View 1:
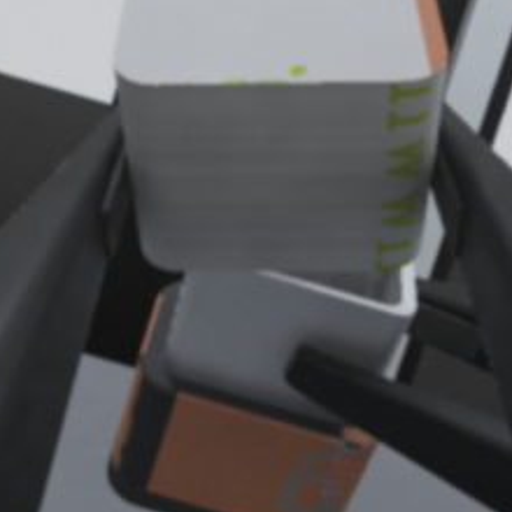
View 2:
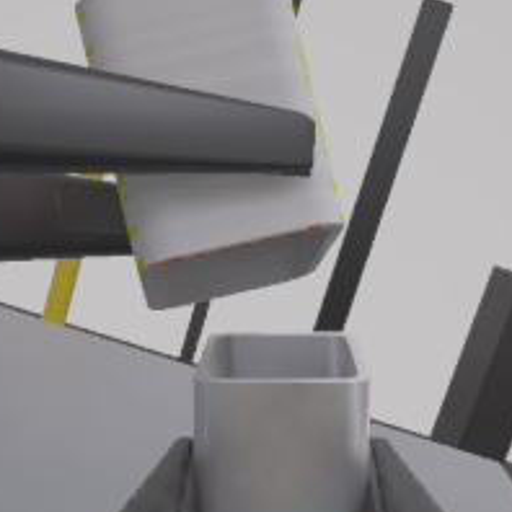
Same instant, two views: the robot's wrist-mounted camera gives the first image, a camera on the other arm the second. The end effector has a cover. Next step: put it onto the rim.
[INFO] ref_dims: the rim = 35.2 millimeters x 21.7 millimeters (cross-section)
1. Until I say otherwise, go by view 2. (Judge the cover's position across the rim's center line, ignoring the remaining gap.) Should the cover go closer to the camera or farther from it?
Closer
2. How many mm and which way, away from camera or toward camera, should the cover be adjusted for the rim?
7.5 mm toward the camera.
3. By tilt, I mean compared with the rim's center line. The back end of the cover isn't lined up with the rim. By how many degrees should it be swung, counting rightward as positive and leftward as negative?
+13°
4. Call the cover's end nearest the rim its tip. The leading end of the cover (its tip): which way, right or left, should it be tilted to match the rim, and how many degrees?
Left, 13°
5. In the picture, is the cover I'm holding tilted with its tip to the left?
No
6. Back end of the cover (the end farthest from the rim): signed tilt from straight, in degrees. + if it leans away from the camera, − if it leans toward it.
16°
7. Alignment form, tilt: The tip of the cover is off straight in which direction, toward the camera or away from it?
The tip is off straight by 16° toward the camera.
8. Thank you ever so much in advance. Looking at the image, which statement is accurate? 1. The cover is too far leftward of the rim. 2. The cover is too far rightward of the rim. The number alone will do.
1
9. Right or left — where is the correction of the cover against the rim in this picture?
Right
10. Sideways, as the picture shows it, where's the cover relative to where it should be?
Too far left
